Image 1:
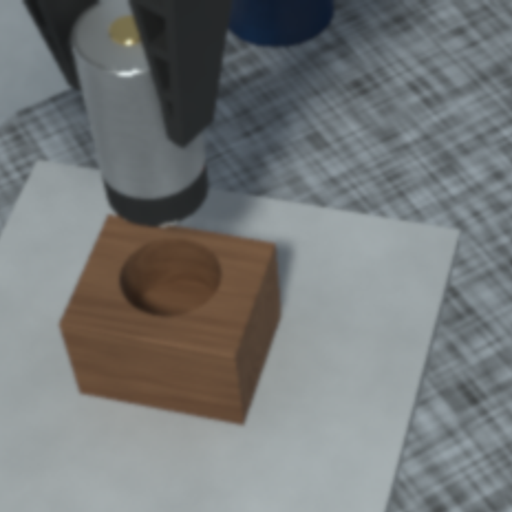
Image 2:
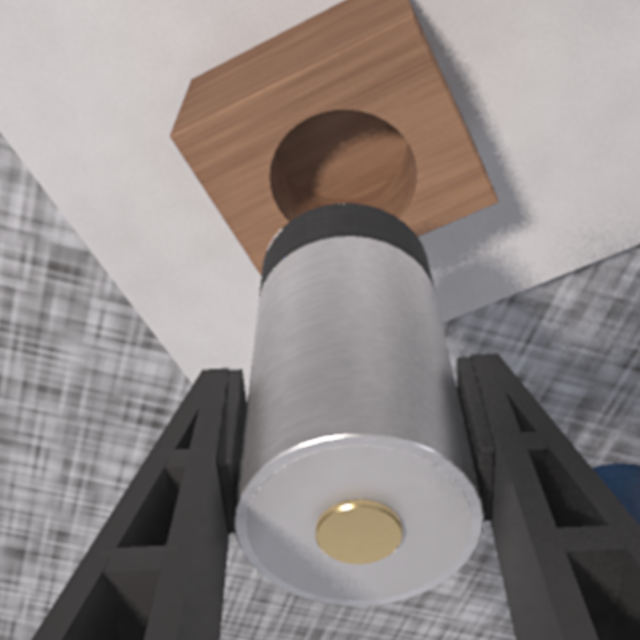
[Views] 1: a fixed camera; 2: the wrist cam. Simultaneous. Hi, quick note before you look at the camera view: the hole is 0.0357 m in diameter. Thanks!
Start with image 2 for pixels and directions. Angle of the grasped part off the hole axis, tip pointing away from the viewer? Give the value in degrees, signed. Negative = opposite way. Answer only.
0
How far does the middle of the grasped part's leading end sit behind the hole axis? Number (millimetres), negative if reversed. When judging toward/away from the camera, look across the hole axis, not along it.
0.6
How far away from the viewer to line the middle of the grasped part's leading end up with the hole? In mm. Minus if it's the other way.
-0.6
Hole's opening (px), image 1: x=170, y=276
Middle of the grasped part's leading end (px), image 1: x=157, y=189
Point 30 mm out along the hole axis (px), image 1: x=159, y=214
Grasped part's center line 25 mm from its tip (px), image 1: x=147, y=129
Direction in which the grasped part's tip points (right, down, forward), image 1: [0.03, 0.50, 0.86]
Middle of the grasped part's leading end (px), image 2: x=345, y=275
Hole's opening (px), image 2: x=343, y=178
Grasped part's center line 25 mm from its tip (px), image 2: x=349, y=355
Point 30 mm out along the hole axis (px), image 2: x=347, y=242
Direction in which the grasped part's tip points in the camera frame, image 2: [0.01, -0.49, 0.87]
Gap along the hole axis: 41.6 mm
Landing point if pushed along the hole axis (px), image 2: x=339, y=181
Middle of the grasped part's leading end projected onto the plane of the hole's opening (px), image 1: x=173, y=276
